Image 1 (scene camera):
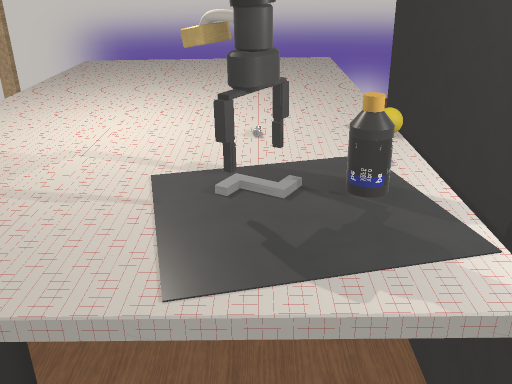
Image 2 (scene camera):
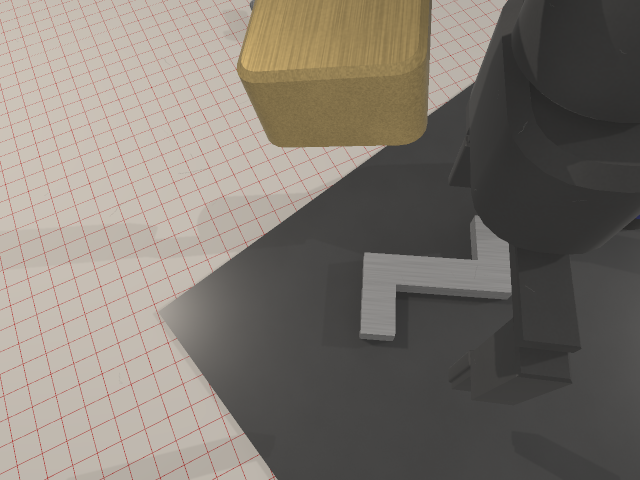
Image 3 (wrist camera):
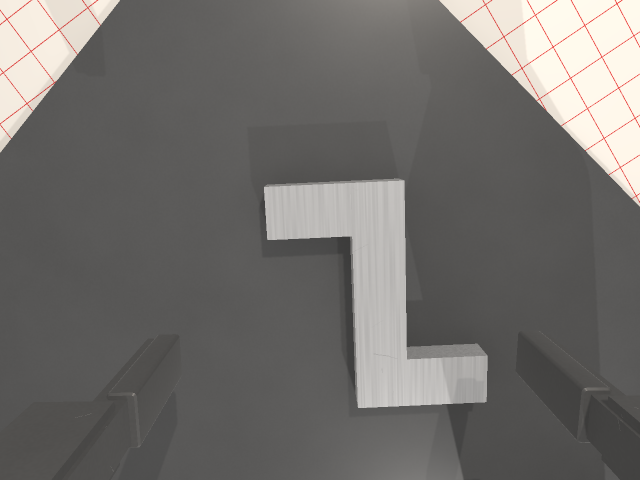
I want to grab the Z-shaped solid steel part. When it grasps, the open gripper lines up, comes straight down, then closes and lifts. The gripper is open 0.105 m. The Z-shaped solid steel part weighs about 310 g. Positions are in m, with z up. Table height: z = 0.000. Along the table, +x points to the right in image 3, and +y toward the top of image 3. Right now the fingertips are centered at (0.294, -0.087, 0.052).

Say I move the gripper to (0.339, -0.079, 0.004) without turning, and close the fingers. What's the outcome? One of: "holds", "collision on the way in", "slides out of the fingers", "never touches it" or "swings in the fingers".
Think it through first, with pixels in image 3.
Open fingertips: (324, 287) and (581, 285)
Their height above the table: 0.004 m
Way in: clear.
The fingers overlap it by 0.008 m from their tips.
Width at the pads: 0.019 m
Once gripped, the pads press on it head-on.
Weight: about 310 g
Center of mass: (378, 294), 0.003 m horizontally from the middle of where it's gripped
The pads can hold that.
Answer: holds
